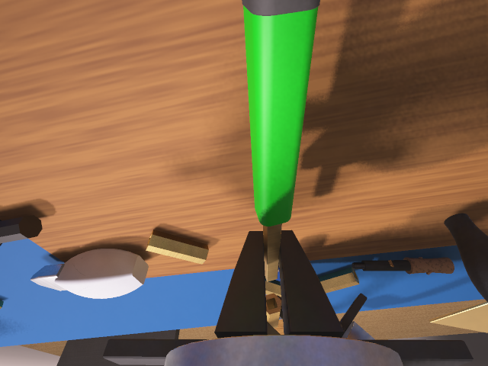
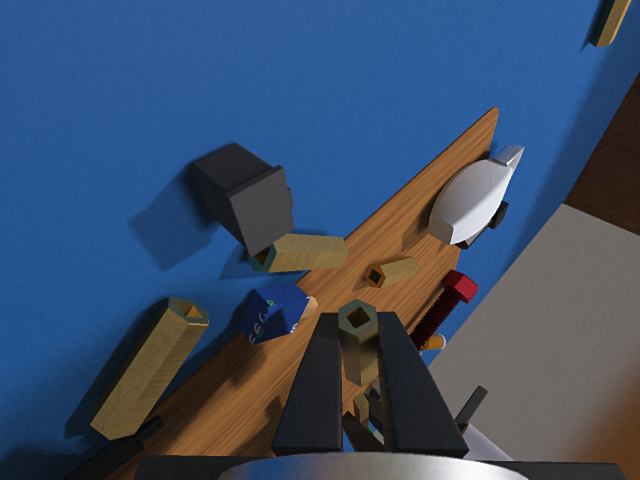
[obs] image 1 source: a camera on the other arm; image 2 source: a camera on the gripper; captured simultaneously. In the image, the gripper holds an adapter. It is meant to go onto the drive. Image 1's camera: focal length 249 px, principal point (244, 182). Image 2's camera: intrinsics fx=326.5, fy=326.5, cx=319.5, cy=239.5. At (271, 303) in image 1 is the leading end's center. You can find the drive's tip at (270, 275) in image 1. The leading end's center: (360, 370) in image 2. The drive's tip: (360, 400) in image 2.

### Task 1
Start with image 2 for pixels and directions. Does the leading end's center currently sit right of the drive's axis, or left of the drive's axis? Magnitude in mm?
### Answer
0.7 mm right
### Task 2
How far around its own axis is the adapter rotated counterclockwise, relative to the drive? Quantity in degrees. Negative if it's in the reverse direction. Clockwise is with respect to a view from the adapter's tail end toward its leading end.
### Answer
0
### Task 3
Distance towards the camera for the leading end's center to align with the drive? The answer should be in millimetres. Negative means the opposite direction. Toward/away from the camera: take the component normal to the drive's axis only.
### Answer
-2.6
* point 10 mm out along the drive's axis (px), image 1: (270, 281)
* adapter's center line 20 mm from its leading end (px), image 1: (271, 311)
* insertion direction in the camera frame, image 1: [-0.07, -0.67, -0.74]
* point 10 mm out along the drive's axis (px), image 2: (360, 393)
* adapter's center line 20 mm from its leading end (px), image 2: (359, 348)
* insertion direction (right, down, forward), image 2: [0.11, 0.70, 0.70]
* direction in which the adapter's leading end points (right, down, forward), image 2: [0.11, 0.70, 0.70]
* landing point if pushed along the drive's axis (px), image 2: (362, 405)
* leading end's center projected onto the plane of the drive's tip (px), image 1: (273, 279)
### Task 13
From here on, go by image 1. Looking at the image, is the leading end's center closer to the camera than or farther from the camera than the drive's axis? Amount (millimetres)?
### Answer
2.2 mm closer
